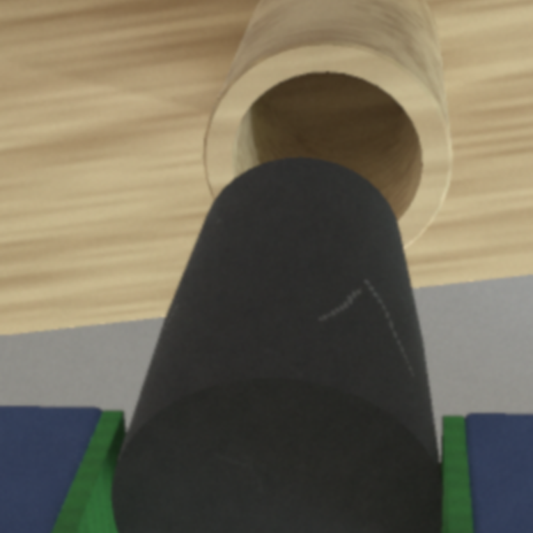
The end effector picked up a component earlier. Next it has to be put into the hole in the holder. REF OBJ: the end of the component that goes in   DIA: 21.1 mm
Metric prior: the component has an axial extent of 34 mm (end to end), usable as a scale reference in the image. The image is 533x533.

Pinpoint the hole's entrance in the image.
(326, 163)
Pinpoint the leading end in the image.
(301, 246)
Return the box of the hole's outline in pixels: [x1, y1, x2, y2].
[232, 71, 422, 248]
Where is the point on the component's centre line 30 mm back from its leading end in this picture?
(282, 467)
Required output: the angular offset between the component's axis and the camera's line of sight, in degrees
31 degrees
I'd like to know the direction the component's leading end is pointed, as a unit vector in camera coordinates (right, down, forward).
[0.03, -0.50, 0.87]
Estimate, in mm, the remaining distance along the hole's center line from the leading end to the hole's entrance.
24.3 mm
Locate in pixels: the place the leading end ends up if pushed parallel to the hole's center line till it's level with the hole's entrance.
(317, 149)
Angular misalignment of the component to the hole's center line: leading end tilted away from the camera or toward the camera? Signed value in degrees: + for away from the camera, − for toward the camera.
-4
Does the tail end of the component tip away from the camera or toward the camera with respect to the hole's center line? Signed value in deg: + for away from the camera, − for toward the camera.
4
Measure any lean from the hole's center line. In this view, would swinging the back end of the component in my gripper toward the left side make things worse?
No
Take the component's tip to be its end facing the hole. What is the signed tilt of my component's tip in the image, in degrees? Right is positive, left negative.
-2°
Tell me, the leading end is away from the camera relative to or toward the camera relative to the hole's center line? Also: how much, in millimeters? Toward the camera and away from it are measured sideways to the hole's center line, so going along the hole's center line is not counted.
toward, 1.5 mm
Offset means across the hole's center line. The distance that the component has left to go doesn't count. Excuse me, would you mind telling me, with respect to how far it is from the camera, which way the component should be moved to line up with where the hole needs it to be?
Farther from the camera
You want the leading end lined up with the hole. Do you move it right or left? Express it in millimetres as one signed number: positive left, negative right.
-1.2
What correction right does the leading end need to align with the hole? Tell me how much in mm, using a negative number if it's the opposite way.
1.2
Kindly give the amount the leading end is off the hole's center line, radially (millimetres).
1.9 mm
